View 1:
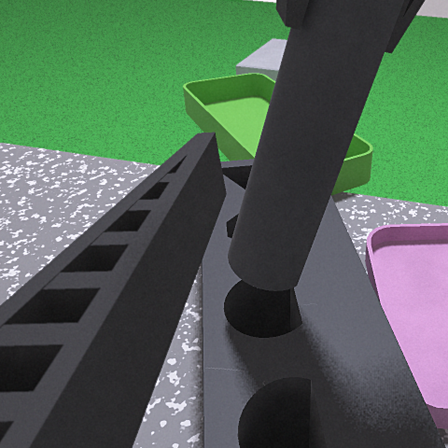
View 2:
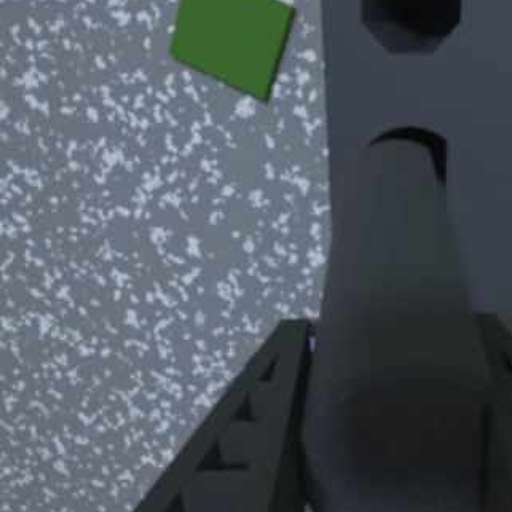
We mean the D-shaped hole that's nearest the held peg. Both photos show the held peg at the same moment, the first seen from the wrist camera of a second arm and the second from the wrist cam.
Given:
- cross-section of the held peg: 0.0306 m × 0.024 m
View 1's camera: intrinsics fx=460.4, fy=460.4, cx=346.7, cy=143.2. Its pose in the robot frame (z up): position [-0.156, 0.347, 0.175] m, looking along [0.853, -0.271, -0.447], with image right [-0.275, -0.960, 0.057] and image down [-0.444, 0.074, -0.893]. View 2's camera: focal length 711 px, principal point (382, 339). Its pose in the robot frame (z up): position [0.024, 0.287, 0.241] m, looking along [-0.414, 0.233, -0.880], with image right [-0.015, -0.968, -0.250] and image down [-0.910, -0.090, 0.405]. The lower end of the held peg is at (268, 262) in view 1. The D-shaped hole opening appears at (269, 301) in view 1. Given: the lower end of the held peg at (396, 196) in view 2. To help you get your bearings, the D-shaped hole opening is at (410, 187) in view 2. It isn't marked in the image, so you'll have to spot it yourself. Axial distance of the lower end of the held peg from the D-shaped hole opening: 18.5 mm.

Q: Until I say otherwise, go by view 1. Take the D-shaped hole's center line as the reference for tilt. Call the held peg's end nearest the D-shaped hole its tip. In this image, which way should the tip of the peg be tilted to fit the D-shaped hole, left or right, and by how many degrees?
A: Right, 15.1 degrees

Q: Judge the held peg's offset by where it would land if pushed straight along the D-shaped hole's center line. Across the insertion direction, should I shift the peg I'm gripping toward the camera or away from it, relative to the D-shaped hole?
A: I should shift it toward the camera.

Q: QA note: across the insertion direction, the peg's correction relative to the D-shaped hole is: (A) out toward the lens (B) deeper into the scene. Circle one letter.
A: A
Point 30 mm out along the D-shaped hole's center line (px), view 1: (267, 240)
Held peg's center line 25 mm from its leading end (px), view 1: (285, 209)
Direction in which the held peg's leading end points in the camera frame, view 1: [-0.32, 0.85, 0.42]
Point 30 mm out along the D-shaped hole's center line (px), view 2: (385, 212)
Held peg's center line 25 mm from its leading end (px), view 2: (398, 227)
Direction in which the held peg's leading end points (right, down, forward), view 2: [-0.01, -0.47, 0.88]
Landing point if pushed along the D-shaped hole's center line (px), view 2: (410, 181)
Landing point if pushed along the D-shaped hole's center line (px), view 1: (269, 298)

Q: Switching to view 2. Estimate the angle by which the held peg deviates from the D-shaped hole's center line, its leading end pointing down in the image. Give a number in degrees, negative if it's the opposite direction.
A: -3.4

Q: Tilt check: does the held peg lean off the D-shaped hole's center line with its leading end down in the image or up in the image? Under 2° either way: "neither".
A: Up
